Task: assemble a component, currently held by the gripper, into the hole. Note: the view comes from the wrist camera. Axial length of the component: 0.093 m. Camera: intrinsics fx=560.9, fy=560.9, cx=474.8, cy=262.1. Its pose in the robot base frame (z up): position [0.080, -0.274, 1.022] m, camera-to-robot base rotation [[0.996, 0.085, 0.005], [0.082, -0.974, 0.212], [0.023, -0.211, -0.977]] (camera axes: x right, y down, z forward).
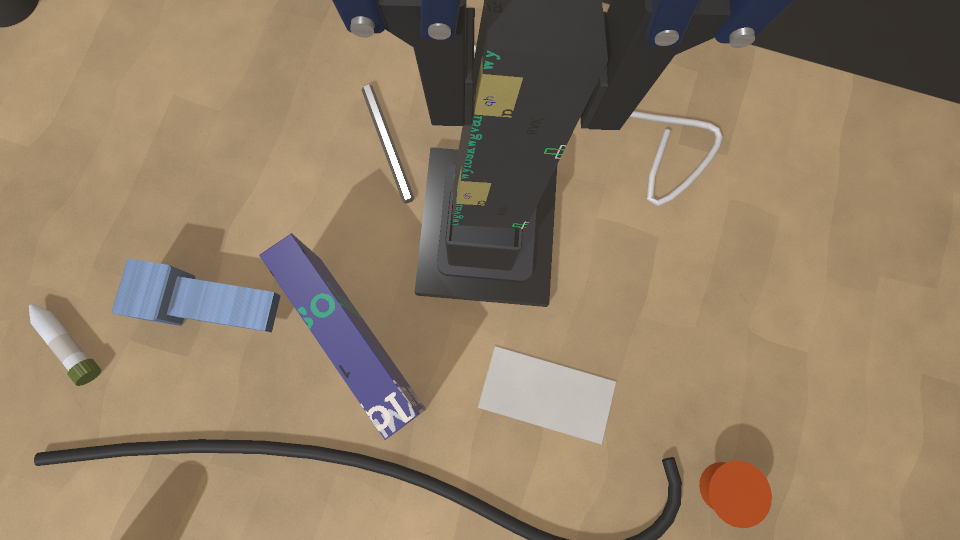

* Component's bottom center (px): (489, 203)
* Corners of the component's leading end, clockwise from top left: (453, 179), (524, 183), (525, 229), (452, 224)
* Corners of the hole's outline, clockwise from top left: (453, 192), (521, 198), (518, 247), (448, 241)
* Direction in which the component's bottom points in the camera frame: [-0.12, 0.36, 0.92]
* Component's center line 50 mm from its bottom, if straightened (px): (496, 152)
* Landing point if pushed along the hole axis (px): (484, 232)

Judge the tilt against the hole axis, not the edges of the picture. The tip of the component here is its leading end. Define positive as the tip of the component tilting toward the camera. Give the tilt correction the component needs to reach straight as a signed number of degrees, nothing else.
-10

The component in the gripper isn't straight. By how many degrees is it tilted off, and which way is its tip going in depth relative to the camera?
10°, tip toward the camera

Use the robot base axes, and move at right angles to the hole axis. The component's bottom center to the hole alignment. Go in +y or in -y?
+y

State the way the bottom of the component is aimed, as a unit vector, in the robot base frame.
[-0.09, -0.17, -0.98]

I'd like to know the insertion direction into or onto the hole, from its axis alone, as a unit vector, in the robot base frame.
[0.00, 0.00, -1.00]

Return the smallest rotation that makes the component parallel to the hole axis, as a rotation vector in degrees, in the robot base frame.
[10, -5, 0]

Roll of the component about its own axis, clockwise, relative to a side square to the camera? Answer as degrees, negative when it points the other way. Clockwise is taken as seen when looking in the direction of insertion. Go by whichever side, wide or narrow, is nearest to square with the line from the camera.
-16

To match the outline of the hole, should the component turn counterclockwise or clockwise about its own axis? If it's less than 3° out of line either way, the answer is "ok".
Clockwise

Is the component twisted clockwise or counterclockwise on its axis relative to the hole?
Counterclockwise

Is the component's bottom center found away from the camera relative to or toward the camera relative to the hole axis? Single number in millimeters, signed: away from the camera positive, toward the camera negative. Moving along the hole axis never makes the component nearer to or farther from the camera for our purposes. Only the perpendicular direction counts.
-6

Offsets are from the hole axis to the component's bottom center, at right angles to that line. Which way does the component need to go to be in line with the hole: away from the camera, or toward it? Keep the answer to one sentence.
It needs to go away from the camera.
